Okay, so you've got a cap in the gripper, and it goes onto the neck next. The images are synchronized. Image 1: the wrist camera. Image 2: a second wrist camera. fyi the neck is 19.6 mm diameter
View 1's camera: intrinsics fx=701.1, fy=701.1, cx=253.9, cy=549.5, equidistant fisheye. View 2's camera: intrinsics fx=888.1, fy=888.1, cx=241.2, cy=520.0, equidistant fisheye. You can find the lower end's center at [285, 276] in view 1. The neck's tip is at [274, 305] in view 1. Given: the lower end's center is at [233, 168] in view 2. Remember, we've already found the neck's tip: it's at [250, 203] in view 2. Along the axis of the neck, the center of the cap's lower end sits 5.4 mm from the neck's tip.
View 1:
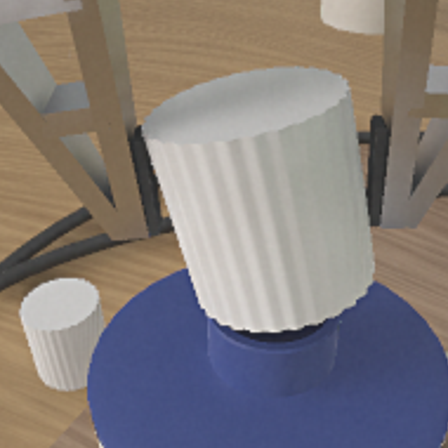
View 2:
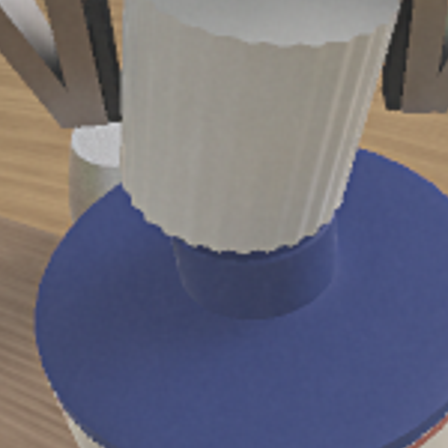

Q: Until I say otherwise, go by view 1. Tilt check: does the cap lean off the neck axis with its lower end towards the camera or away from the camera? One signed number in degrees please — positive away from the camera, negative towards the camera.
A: -4
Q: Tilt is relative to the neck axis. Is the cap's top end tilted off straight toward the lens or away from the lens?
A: Away from the lens, 4 degrees.
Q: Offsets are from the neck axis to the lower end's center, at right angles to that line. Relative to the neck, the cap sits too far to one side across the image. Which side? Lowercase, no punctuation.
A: right
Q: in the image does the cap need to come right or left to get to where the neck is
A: left
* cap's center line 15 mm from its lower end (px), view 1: [264, 183]
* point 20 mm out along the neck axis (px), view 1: [279, 189]
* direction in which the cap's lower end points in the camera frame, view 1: [0.21, 0.55, 0.81]
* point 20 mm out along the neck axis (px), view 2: [230, 60]
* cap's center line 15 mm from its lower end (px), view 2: [249, 65]
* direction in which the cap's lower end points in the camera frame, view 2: [-0.11, 0.39, 0.92]
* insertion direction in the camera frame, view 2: [0.10, 0.47, 0.88]
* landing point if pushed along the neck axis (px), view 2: [238, 204]
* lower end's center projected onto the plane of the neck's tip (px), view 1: [283, 305]
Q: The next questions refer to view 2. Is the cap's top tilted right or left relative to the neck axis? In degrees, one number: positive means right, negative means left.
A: 12
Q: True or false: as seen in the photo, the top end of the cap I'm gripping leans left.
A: False
